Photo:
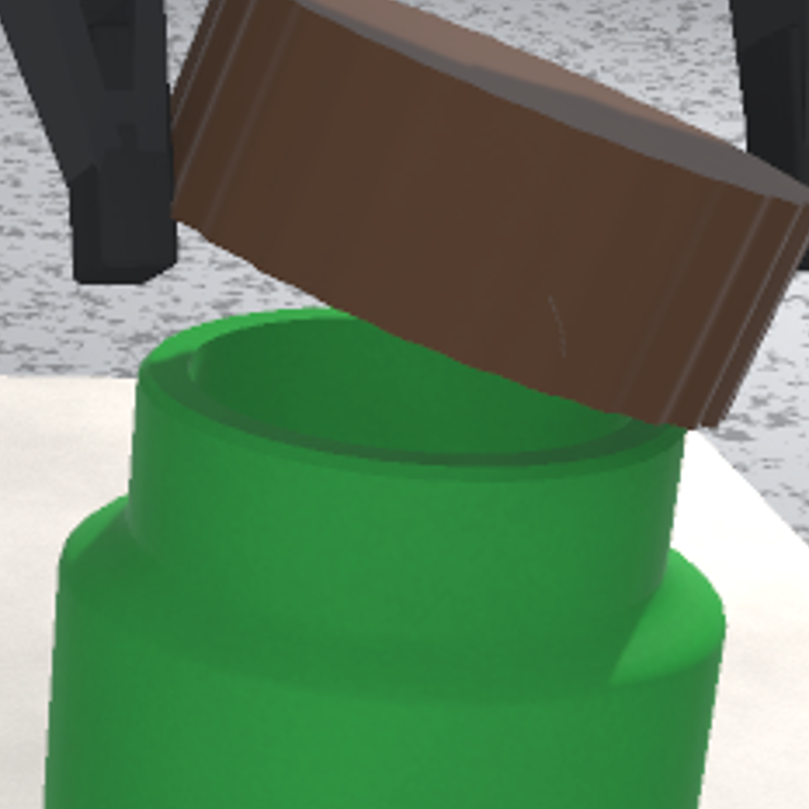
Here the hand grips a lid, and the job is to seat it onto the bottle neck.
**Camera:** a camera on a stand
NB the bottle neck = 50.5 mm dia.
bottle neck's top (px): [411, 381]
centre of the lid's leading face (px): [430, 294]
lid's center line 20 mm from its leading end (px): [522, 84]
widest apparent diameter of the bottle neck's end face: 528 px
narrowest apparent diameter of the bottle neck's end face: 153 px
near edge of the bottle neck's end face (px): [402, 463]
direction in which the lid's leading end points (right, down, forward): [-0.36, 0.87, 0.33]
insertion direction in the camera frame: [-0.05, 0.91, 0.41]
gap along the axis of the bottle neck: 9.2 mm
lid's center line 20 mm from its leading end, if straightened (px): [454, 72]
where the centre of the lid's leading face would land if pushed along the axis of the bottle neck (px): [419, 391]
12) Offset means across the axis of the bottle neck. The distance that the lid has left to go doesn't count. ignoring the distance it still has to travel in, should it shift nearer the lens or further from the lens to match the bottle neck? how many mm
further from the lens, 3.0 mm
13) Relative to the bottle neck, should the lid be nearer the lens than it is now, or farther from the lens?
Farther
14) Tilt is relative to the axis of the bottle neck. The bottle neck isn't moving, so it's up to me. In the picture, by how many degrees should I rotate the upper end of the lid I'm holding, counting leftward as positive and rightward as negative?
17°
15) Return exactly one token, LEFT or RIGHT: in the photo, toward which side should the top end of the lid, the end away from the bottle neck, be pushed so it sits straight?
LEFT
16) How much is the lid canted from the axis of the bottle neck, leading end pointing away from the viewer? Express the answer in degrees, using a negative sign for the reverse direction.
-6
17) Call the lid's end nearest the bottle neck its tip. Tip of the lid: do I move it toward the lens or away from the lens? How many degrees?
Away from the lens, 6°
